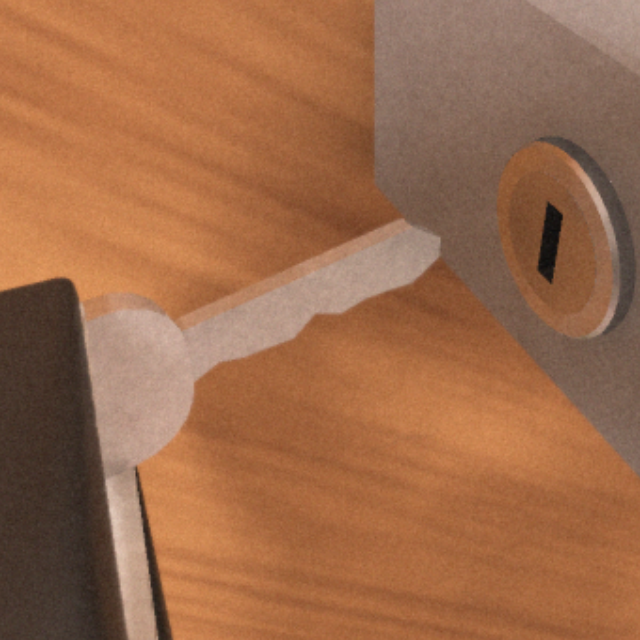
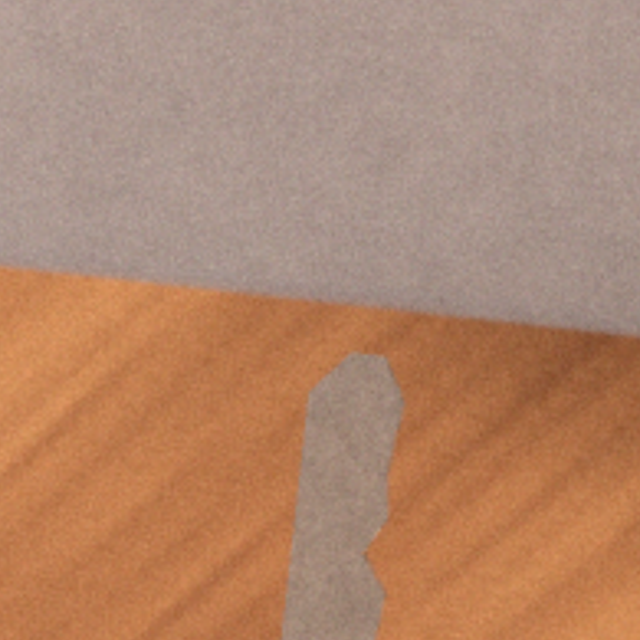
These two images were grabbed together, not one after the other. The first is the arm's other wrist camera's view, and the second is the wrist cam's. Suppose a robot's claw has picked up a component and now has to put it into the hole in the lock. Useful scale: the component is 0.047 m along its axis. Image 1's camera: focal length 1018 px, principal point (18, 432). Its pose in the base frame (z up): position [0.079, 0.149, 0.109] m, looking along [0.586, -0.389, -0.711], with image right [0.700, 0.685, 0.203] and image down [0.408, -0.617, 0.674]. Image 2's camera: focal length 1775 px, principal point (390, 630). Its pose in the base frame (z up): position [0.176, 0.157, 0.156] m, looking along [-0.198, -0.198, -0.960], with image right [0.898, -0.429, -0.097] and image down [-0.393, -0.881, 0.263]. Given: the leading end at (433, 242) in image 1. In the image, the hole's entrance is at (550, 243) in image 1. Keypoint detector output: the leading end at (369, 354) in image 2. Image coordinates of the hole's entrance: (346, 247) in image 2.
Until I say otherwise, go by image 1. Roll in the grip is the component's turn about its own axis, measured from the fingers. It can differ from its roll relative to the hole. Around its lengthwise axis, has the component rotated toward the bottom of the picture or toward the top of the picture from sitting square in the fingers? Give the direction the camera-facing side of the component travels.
up
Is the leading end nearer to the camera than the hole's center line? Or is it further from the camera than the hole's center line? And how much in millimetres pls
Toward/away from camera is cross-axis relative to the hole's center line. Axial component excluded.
further, 6.0 mm
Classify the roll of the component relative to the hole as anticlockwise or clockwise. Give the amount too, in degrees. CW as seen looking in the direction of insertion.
anticlockwise, 1.7°
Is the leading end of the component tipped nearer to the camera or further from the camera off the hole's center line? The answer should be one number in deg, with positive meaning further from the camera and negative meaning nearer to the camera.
+6.6
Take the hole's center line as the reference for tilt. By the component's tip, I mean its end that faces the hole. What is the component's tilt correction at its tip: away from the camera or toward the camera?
The tip needs 6.6° toward the camera.
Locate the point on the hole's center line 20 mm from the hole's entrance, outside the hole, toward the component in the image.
(340, 313)
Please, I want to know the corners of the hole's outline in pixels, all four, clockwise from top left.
(547, 200), (563, 214), (552, 285), (537, 270)
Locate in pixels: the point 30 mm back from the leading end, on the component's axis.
(156, 367)
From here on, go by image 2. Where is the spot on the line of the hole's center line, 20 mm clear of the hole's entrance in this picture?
(318, 550)
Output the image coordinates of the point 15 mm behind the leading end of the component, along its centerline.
(344, 570)
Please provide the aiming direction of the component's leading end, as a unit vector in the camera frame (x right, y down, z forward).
[0.12, -0.99, -0.12]
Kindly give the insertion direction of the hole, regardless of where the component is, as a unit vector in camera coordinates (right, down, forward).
[0.10, -0.96, -0.27]
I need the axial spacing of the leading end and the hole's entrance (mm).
7.5 mm
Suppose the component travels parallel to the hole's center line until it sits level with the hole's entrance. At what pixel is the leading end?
(379, 244)
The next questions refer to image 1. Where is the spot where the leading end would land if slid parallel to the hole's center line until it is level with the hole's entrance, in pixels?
(507, 217)
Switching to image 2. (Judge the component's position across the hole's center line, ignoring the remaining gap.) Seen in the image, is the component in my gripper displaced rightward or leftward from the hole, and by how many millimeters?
Rightward, 2.2 mm
